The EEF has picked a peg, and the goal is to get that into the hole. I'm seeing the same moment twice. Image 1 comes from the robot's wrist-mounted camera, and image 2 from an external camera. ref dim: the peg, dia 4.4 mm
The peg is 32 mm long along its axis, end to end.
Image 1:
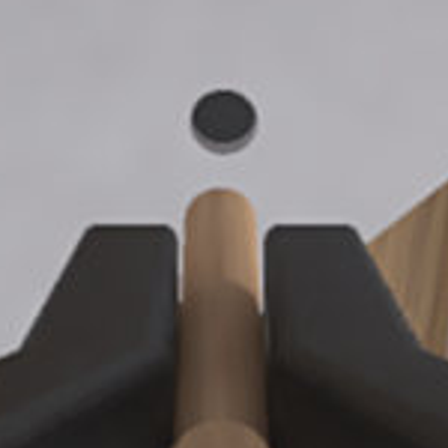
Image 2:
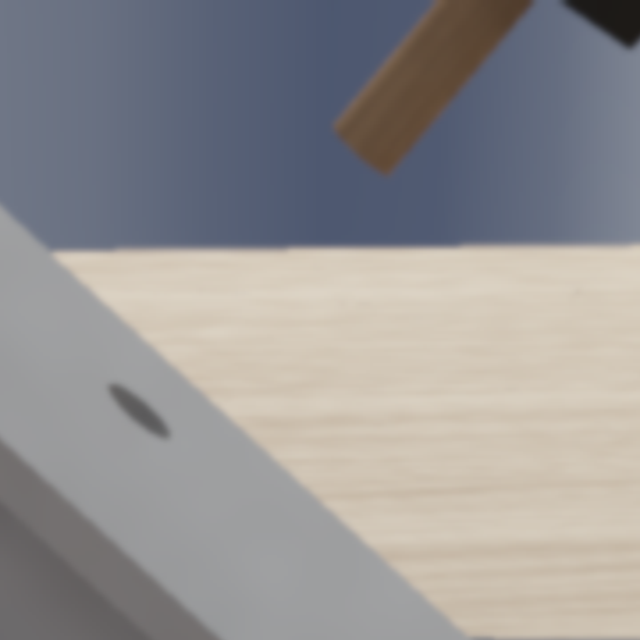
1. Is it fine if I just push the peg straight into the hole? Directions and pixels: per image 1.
Yes. It's lined up and straight, so slide it straight in.
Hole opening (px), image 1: (223, 122)
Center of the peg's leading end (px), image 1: (220, 221)
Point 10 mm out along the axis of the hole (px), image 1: (223, 164)
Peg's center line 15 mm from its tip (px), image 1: (220, 317)
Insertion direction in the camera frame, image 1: [0.00, -0.36, 0.93]
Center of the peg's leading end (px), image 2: (361, 150)
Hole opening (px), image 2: (139, 411)
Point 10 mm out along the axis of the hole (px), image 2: (241, 289)
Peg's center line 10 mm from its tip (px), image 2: (468, 22)
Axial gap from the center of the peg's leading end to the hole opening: 21 mm
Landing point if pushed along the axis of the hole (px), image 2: (140, 413)
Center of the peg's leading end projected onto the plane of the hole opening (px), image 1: (220, 121)
